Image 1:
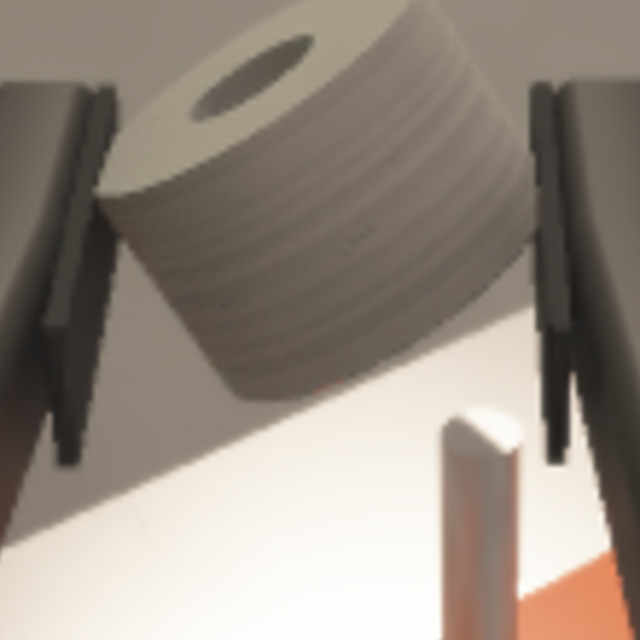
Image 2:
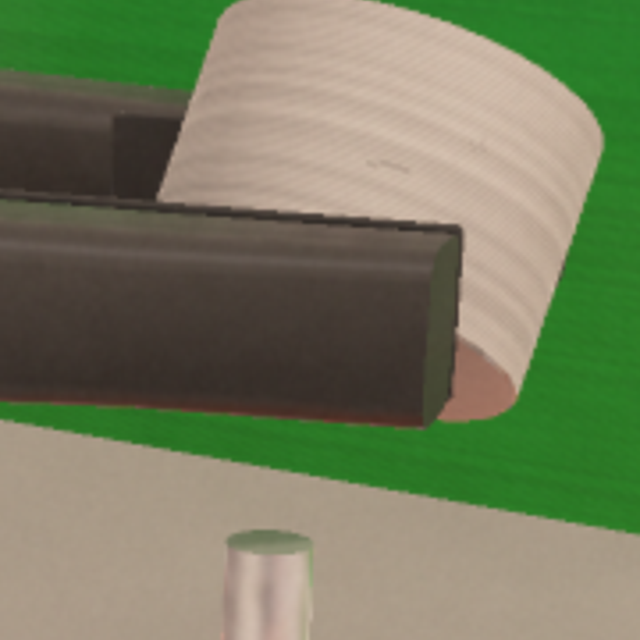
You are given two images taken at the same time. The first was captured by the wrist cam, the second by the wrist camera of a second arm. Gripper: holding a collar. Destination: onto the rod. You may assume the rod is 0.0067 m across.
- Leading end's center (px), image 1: (389, 284)
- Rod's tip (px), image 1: (480, 433)
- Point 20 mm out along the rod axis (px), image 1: (481, 224)
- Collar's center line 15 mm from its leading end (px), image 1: (287, 131)
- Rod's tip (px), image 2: (269, 542)
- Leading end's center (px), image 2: (321, 341)
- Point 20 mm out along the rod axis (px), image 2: (282, 273)
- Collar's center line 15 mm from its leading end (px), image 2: (386, 153)
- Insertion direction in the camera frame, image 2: [-0.01, 0.90, 0.44]
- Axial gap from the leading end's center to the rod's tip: 13.6 mm
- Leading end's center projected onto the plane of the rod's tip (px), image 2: (312, 519)
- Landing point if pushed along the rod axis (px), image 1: (391, 423)
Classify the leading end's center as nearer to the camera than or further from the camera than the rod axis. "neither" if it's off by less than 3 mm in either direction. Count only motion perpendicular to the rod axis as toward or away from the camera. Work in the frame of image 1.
neither
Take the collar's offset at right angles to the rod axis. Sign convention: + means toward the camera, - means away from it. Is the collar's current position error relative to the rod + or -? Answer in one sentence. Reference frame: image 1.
The error is -.
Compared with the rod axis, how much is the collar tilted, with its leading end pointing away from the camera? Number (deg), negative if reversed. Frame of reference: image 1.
-11
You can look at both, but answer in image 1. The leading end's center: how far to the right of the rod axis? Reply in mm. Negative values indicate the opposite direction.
-7.3
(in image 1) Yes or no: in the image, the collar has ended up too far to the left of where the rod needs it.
Yes
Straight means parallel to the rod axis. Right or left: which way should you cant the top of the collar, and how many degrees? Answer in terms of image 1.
Right, 31 degrees
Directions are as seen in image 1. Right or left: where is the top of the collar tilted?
left
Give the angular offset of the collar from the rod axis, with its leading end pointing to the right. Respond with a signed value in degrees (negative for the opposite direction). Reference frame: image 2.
-16
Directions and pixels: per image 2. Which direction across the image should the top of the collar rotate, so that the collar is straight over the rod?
Left
